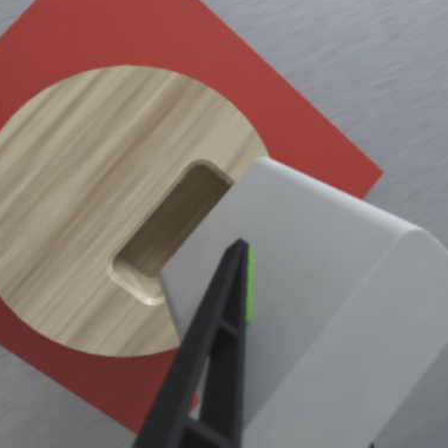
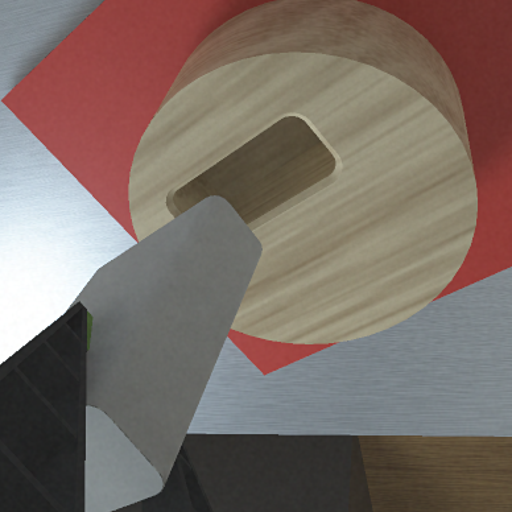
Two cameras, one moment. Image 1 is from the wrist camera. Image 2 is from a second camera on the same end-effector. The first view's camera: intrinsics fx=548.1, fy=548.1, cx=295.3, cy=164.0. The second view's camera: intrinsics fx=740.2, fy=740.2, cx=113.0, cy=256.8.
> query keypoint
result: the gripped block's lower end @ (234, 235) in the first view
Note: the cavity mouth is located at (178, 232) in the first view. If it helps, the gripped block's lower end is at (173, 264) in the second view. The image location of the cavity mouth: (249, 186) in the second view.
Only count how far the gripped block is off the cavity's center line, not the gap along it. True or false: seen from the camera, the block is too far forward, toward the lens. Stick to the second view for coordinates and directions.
False
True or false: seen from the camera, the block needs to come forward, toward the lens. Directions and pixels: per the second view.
True
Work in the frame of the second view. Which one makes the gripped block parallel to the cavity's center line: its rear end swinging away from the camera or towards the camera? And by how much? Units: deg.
Away, 4 degrees
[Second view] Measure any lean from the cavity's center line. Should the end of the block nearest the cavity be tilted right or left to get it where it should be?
left
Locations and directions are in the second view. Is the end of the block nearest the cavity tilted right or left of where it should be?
right
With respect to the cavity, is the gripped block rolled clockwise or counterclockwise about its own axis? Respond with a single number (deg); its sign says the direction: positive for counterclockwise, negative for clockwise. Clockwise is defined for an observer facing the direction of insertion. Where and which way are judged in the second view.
0
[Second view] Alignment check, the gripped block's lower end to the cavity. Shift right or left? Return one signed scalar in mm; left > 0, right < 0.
-13.8
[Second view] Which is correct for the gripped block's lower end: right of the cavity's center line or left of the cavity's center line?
Left
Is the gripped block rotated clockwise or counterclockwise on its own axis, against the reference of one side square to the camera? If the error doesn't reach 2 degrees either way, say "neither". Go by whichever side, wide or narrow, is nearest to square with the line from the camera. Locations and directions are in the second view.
Clockwise
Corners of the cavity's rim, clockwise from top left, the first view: (200, 158), (246, 198), (156, 305), (105, 268)
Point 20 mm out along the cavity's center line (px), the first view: (182, 242)
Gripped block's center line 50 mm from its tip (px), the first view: (286, 293)
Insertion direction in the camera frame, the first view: [-0.27, -0.07, 0.96]
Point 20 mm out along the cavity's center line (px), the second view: (239, 219)
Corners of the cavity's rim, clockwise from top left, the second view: (165, 200), (294, 112), (342, 170), (210, 249)
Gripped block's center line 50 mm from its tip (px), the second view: (110, 368)
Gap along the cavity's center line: 41.1 mm
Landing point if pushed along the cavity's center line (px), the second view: (202, 192)
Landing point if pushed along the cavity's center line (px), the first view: (216, 215)
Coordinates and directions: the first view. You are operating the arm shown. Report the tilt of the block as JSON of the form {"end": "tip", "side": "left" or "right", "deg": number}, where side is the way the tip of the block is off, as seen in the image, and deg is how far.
{"end": "tip", "side": "left", "deg": 5}
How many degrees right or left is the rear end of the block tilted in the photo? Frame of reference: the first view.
5° right.
